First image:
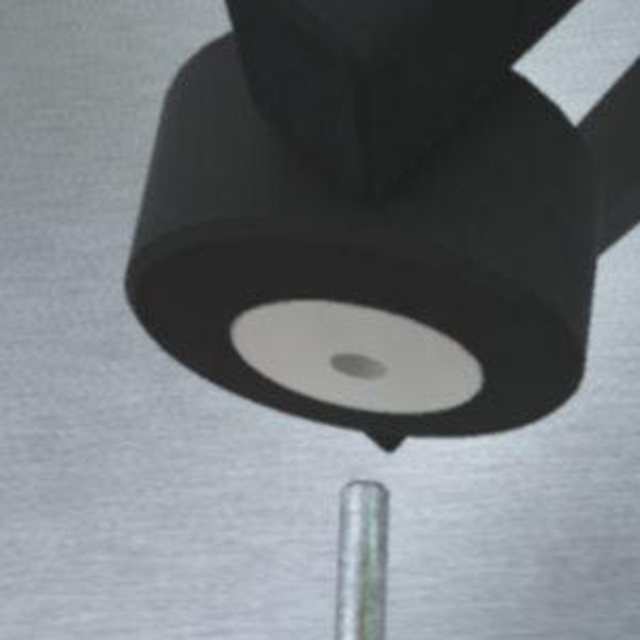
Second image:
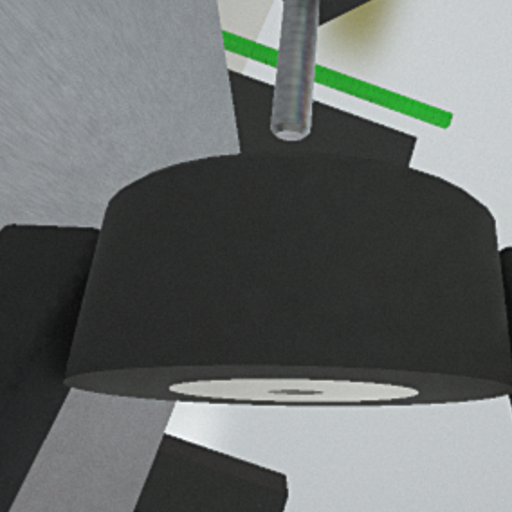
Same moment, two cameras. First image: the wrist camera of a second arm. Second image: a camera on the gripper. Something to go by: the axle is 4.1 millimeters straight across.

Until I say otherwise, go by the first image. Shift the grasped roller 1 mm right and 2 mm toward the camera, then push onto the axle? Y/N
No. That move goes the wrong way. Swing the grasped roller's rear end 6.8° left, pivoting on its leading end. Shift the grasped roller 1 mm right and 2 mm away from the camera. Then slide it straight on.
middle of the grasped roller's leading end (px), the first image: (358, 367)
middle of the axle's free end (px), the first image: (365, 484)
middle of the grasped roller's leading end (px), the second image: (305, 229)
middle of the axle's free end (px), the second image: (289, 135)
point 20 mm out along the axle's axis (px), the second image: (270, 350)
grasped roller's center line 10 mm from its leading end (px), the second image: (298, 340)
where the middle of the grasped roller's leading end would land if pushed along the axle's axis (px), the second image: (311, 139)
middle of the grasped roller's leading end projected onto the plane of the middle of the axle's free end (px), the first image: (354, 476)
